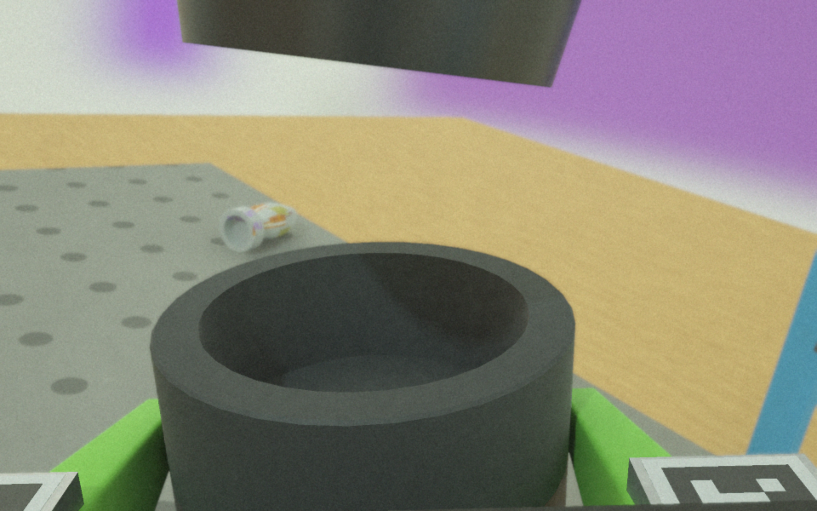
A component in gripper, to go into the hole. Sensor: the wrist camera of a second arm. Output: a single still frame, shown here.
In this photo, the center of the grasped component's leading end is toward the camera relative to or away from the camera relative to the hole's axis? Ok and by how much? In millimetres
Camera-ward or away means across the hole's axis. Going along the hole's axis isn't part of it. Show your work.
Leading end at (370, 65), hole at (365, 308)
Gap along the axis ≈ 31.2 mm
Pushed straight in, it lands at (381, 336)
Its miss has a component of 28.7 px toward the camera
Scale that way ≈ 3.48 px/mm
Offset = 28.7 / 3.48 = 8.2 mm
Answer: Toward, 8.2 mm
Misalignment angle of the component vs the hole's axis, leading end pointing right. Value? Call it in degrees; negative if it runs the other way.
-9
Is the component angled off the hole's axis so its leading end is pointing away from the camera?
No
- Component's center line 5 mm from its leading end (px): (375, 15)
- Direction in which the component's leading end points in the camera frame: [-0.12, 0.96, 0.24]
